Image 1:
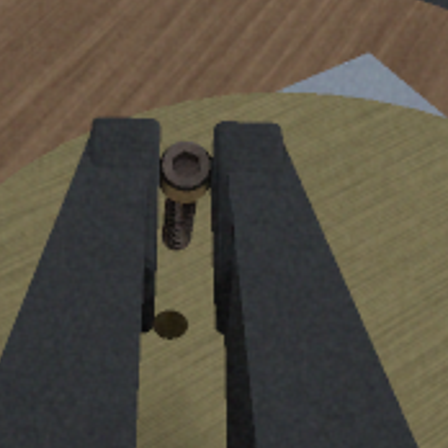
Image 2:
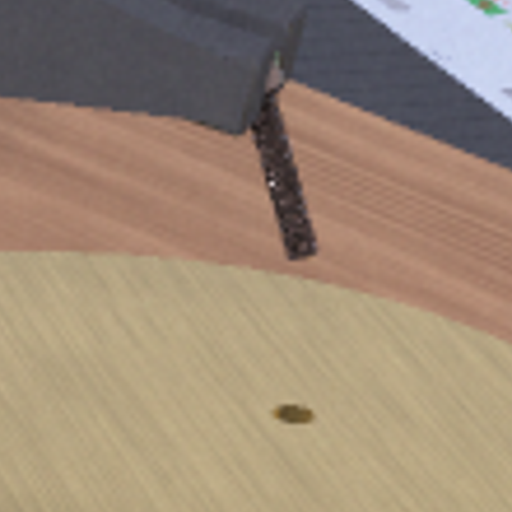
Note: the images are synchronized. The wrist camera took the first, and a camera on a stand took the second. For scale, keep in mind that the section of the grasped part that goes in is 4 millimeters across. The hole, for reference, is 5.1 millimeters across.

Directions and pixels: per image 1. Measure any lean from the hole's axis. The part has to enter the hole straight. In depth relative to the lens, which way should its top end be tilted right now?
Away from the lens
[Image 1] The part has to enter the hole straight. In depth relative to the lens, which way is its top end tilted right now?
Toward the lens
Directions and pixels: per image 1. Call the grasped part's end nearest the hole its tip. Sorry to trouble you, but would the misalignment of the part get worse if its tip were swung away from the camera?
Yes
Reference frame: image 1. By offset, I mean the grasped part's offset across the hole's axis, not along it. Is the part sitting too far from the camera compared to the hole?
No
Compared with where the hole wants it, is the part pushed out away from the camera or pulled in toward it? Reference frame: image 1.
Pulled in
